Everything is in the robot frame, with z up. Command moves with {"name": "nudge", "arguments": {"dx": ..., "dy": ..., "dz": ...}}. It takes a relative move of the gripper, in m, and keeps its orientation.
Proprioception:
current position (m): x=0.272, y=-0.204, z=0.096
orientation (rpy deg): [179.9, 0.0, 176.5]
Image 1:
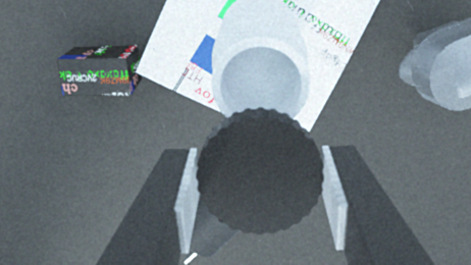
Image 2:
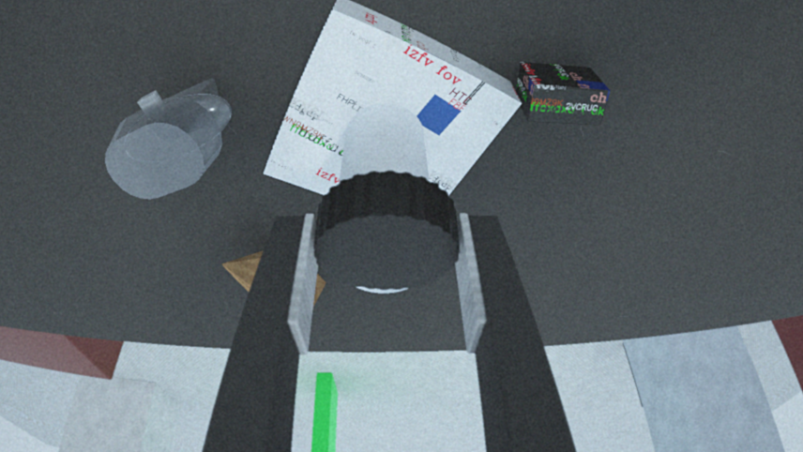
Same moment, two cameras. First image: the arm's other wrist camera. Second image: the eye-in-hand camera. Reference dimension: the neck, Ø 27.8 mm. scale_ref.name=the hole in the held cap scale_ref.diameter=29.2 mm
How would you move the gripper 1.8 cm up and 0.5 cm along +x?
{"name": "nudge", "arguments": {"dx": 0.005, "dy": 0.000, "dz": 0.018}}
